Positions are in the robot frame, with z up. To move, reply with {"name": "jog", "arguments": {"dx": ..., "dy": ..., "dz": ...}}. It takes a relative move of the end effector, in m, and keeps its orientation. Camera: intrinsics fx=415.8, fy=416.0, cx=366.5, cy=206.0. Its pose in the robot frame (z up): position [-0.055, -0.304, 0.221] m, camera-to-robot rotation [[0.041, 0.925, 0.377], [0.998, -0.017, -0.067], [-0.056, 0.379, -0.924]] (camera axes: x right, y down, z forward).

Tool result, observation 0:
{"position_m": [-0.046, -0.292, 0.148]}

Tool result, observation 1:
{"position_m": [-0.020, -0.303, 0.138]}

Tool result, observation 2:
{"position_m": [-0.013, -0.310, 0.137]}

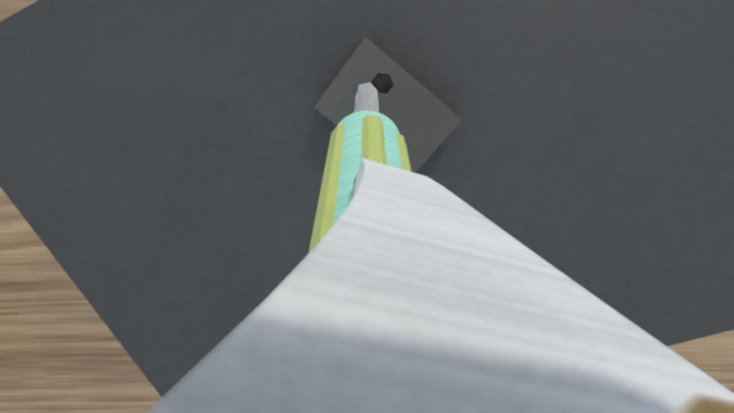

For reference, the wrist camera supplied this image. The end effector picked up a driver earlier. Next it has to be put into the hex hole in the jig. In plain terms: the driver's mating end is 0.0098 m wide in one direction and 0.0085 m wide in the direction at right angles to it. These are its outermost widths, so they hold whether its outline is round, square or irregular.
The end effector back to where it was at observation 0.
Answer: {"name": "jog", "arguments": {"dx": -0.033, "dy": 0.018, "dz": 0.011}}
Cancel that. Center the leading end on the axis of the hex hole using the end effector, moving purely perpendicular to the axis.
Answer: {"name": "jog", "arguments": {"dx": -0.002, "dy": 0.007, "dz": 0.000}}
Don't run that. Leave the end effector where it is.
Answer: {"name": "jog", "arguments": {"dx": 0.000, "dy": 0.000, "dz": 0.000}}
